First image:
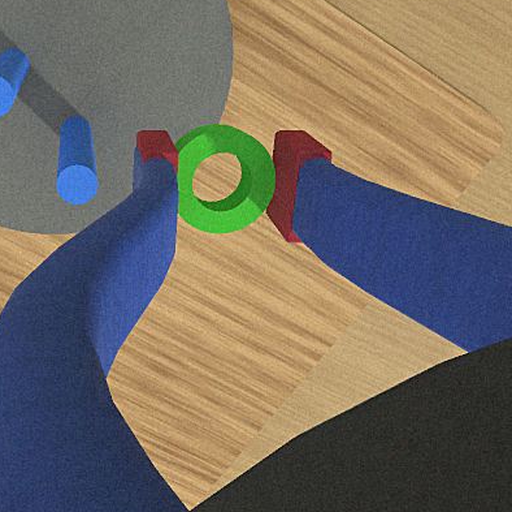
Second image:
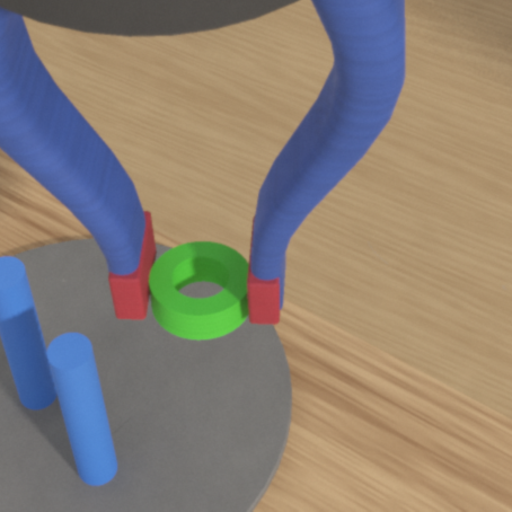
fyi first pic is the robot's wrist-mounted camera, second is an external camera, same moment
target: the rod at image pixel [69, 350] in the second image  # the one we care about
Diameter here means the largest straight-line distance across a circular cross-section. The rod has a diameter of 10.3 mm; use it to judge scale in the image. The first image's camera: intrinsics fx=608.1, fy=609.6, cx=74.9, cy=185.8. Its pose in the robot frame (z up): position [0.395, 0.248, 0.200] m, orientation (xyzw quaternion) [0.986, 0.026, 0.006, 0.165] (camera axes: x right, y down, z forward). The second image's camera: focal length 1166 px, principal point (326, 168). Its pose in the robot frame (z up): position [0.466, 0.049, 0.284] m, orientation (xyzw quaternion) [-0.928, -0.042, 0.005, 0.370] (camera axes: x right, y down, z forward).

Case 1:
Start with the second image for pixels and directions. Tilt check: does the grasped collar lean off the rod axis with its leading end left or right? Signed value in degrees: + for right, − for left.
-2
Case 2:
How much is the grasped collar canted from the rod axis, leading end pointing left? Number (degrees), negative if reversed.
2
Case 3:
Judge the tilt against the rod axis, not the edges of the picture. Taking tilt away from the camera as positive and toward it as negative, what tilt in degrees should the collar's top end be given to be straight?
-5°
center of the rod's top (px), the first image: (77, 184)
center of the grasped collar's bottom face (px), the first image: (213, 174)
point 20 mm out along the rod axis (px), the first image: (77, 214)
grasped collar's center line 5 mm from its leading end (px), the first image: (218, 179)
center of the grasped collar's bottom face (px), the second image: (201, 302)
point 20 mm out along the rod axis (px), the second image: (56, 298)
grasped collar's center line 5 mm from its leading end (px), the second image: (201, 287)
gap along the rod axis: 11.8 mm
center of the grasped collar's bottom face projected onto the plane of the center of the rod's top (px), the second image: (204, 332)
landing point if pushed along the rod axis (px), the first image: (202, 159)
